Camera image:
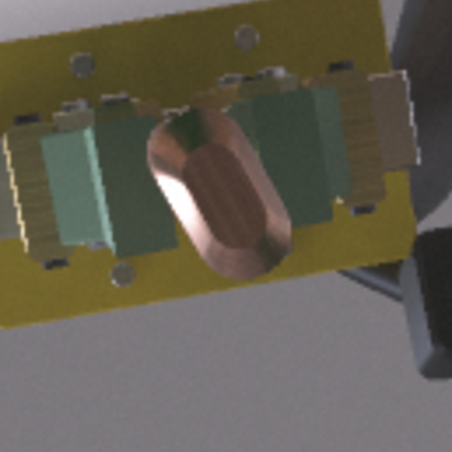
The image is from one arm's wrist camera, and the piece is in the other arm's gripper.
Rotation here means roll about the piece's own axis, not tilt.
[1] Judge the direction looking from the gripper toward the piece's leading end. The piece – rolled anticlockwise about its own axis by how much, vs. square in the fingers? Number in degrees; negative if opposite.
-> -19
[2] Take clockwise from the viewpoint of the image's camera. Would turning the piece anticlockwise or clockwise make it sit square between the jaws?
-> clockwise
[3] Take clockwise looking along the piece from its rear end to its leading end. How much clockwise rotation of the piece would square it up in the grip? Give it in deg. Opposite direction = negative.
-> -19
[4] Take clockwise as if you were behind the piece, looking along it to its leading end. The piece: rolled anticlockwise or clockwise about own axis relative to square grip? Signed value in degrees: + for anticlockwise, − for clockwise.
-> -19
